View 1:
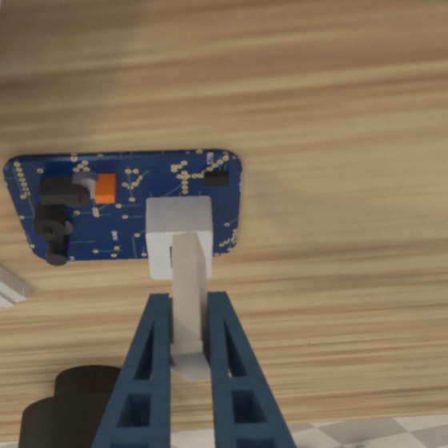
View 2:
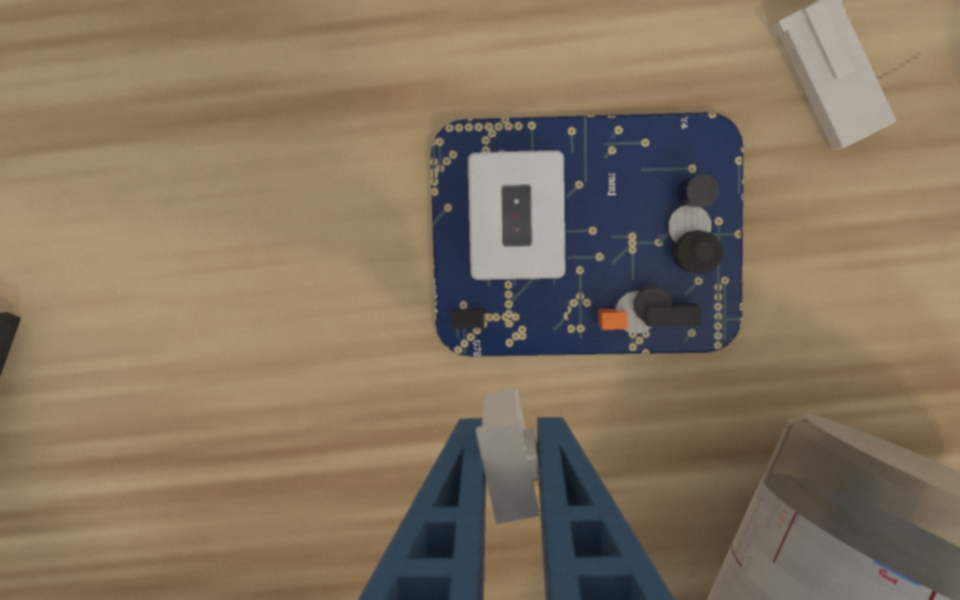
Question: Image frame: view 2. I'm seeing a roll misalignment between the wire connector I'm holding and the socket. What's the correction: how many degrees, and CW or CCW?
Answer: 10° CW

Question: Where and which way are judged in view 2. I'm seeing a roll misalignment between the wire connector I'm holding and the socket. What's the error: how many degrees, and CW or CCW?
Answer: 10° CCW

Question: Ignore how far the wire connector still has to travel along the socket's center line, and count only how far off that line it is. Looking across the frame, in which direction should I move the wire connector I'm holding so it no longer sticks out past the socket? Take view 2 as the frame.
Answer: To the right.

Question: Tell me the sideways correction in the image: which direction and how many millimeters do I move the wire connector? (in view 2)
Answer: Right, 1.5 mm

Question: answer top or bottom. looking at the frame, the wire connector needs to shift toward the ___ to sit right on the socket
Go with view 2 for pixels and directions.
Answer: top

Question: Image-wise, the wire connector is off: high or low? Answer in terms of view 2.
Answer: Low

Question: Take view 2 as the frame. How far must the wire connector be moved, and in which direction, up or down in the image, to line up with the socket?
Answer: 31.9 mm up

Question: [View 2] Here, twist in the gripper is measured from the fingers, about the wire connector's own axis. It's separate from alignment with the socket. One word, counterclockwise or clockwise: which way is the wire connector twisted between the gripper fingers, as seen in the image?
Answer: counterclockwise
